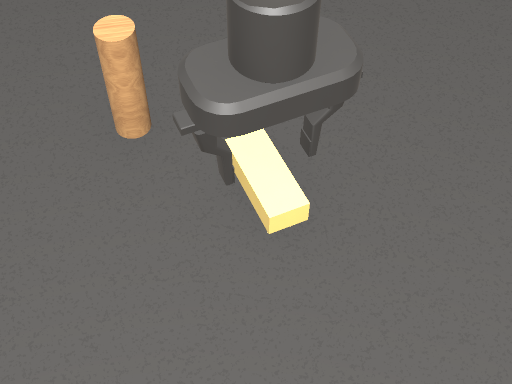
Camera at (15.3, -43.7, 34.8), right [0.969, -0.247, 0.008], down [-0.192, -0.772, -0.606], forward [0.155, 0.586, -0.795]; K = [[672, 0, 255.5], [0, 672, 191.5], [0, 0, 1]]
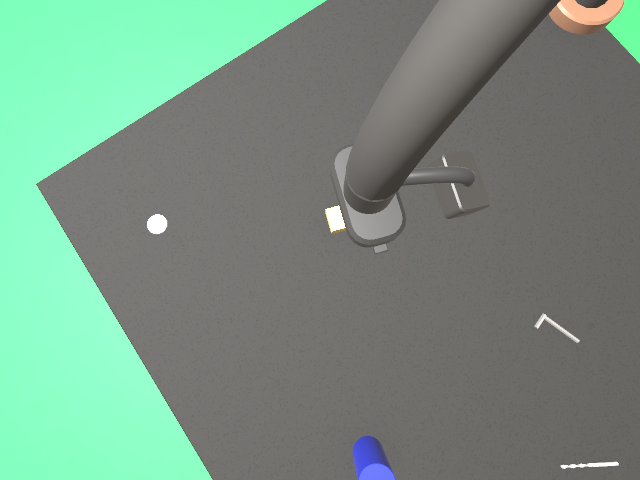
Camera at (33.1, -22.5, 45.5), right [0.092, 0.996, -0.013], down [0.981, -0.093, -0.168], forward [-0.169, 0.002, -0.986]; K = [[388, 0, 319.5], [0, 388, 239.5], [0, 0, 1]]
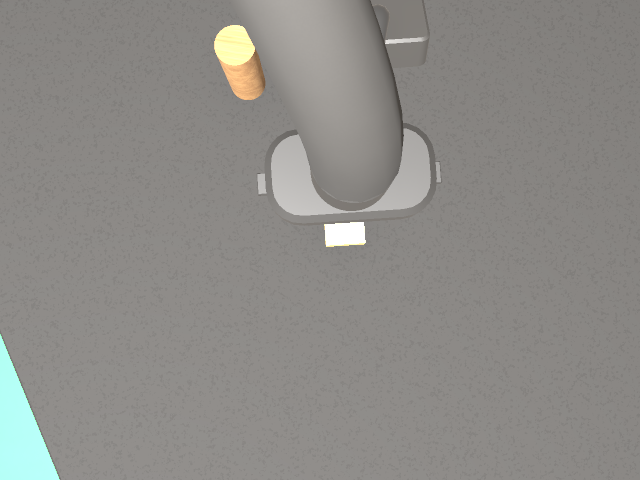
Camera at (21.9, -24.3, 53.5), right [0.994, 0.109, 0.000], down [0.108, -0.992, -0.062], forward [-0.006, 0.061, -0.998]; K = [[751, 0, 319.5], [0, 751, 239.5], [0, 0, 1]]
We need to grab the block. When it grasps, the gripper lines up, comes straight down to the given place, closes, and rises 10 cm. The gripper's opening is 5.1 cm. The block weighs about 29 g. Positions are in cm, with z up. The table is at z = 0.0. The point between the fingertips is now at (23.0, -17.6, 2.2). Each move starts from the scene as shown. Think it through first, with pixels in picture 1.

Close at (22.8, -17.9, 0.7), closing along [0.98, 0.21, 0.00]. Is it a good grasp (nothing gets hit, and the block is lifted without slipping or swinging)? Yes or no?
Open fingertips: (229, 195) and (300, 168)
Their height above the table: 0.7 cm
Way in: clear.
The fingers overlap it by 1.0 cm from their tips.
Width at the pads: 2.7 cm
Once gripped, the pads press on it head-on.
Weight: about 29 g
Center of mass: (265, 178), 0.1 cm horizontally from the middle of where it's gripped
The pads can hold that.
Answer: Yes

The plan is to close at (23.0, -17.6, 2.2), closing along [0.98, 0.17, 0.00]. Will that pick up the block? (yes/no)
Open fingertips: (230, 175) and (304, 150)
Their height above the table: 2.2 cm
Way in: clear.
Between the pads: nothing. They close 0.4 cm short of it.
Answer: no

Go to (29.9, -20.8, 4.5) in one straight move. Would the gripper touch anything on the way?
Path of the gripper's tip: (268, 162) to (395, 155)
Height above the table: 2.2 cm to 4.5 cm
Nothing is in the way.
Answer: No
